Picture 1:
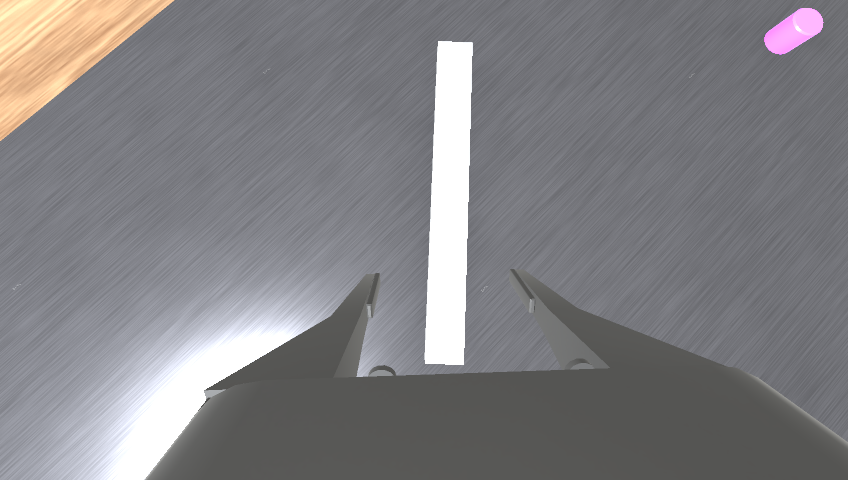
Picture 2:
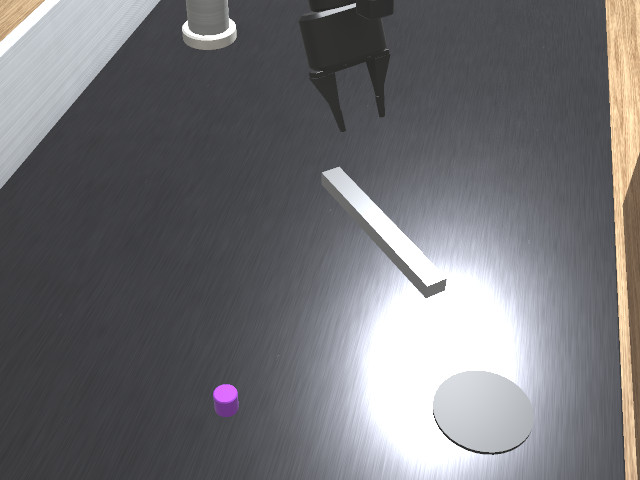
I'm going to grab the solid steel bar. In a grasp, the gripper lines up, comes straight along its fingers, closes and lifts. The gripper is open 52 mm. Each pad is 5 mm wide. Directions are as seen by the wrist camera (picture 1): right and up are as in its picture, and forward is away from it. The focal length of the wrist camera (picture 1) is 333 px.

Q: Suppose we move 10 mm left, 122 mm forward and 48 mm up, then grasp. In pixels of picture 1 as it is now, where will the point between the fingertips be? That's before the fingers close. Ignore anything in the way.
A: (422, 196)

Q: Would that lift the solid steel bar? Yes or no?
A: No

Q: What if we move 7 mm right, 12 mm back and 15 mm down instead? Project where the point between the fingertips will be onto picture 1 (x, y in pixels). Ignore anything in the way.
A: (464, 321)

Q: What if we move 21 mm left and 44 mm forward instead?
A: (399, 267)

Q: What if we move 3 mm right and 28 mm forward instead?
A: (446, 270)

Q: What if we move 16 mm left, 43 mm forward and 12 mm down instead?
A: (410, 290)

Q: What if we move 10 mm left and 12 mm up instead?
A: (419, 247)

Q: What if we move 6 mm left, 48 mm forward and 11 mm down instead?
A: (429, 287)

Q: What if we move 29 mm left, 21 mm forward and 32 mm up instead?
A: (380, 202)

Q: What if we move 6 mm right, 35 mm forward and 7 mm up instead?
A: (452, 255)
